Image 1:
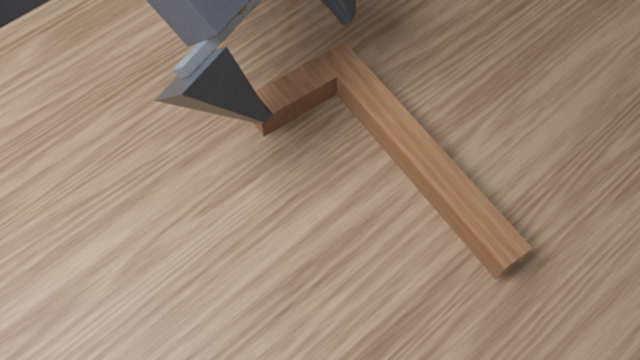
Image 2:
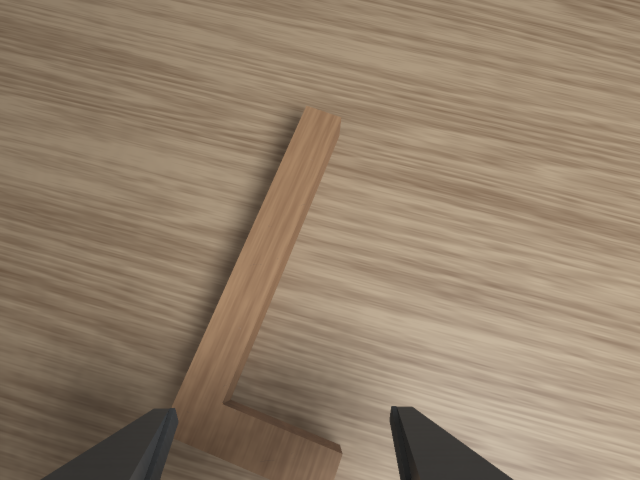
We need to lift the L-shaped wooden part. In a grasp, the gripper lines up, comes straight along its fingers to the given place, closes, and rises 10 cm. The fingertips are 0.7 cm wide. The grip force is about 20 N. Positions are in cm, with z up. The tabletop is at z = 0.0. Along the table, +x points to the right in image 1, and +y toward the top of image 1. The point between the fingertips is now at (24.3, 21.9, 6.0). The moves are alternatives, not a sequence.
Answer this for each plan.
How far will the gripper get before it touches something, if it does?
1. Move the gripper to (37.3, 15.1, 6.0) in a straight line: All the way
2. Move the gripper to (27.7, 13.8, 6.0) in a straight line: All the way
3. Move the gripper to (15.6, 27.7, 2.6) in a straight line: All the way
